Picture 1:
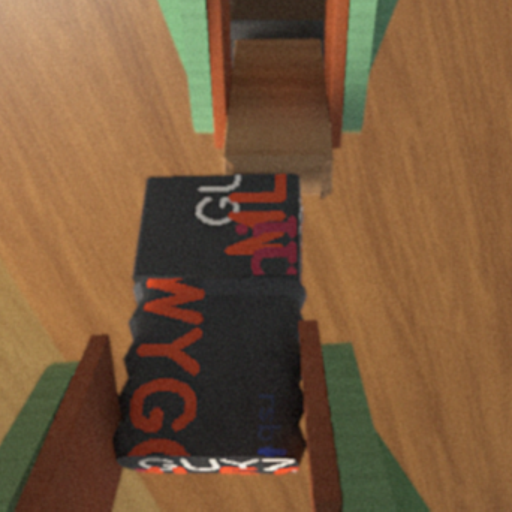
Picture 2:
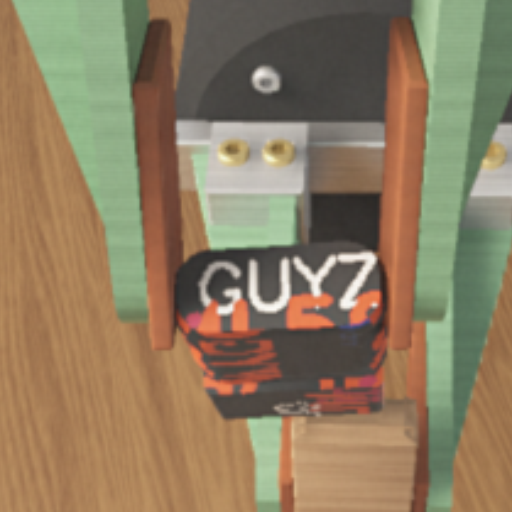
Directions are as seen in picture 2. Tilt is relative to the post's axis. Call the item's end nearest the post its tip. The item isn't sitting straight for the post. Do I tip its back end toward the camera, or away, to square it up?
Away
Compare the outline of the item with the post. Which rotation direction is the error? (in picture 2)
Counterclockwise
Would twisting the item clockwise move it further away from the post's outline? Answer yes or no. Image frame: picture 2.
No
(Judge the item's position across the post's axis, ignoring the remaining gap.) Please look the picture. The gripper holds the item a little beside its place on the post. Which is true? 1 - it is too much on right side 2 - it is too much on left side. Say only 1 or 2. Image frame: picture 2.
2
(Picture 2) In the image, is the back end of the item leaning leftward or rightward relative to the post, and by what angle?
Leftward, 2°
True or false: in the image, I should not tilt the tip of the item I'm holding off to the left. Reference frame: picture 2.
False
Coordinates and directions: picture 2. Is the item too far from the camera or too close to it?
Too far from the camera, by 2.6 mm.
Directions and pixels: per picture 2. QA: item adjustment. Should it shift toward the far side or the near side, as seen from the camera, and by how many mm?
Near side, 2.6 mm
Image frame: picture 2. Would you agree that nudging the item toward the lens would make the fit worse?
No
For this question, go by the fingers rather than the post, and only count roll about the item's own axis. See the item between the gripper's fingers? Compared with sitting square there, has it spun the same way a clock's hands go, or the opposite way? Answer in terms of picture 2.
It has spun the opposite way to a clock's hands, by 2°.
